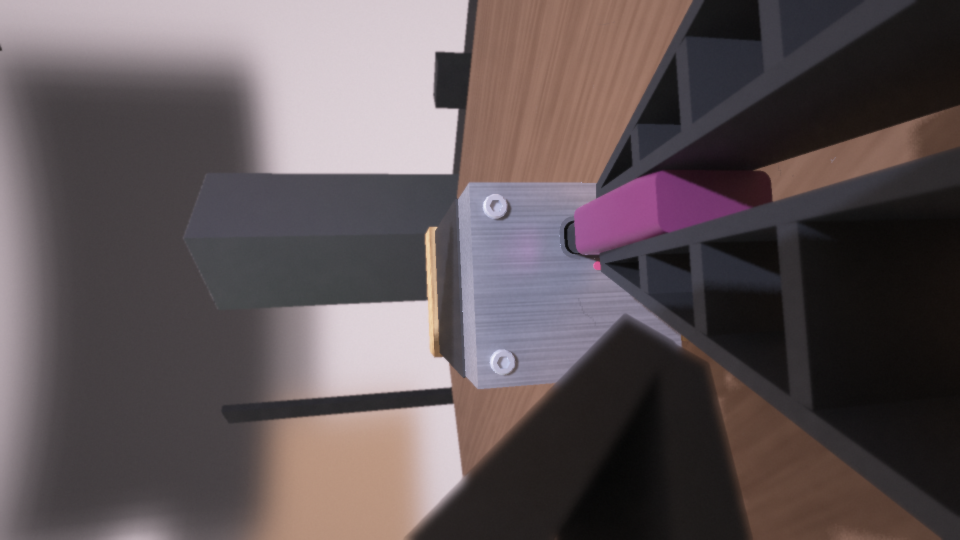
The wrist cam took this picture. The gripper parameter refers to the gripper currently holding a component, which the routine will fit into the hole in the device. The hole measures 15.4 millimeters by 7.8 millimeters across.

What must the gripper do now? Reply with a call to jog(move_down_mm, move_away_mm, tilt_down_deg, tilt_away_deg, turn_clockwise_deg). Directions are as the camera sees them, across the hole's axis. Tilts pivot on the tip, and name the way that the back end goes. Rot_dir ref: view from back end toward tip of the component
jog(-0.2, 0.2, 0, 0, 0)
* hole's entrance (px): (595, 236)
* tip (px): (597, 237)
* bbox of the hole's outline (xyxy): [563, 219, 627, 254]
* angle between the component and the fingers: 0 deg
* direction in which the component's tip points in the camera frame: [-0.18, 0.06, 0.98]
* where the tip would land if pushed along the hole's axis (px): (595, 238)
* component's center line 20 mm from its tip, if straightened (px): (643, 223)
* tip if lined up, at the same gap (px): (597, 236)
